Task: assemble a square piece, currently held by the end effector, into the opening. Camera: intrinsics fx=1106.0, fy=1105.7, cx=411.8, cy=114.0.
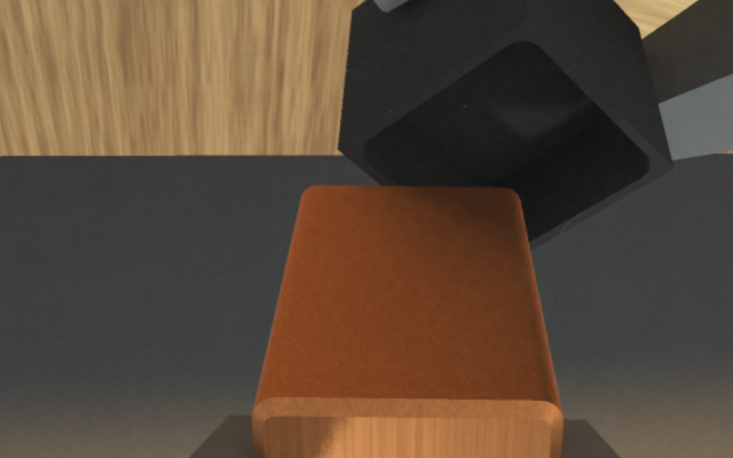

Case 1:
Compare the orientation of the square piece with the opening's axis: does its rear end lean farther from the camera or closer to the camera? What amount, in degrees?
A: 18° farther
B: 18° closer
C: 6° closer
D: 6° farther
B
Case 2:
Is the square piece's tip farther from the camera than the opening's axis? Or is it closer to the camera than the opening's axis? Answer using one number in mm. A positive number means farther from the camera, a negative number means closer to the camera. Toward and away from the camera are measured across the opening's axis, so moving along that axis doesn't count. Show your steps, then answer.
Leading end at (409, 278), opening at (506, 159)
Gap along the axis ≈ 12.2 mm
Pushed straight in, it lands at (411, 215)
Its miss has a component of 54.7 px farther from the camera
Scale that way ≈ 5.2 px/mm
Offset = 54.7 / 5.2 = 10.5 mm
Final answer: 10.5
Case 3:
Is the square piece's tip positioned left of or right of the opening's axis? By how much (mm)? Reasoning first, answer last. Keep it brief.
Leading end at (409, 278), opening at (506, 159)
Gap along the axis ≈ 12.2 mm
Pushed straight in, it lands at (411, 215)
Its miss has a component of 96.7 px left
Scale that way ≈ 7.08 px/mm
Offset = 96.7 / 7.08 = 13.7 mm
Final answer: Left, 13.7 mm
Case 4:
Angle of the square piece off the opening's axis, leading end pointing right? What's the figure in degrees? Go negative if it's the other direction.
-1
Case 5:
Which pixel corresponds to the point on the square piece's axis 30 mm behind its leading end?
(407, 414)
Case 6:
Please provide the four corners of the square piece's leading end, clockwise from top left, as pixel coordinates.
(310, 189), (511, 192), (502, 362), (314, 359)
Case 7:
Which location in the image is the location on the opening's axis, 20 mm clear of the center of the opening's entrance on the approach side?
(514, 265)
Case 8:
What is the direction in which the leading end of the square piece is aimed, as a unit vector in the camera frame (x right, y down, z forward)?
[0.00, -0.36, 0.93]
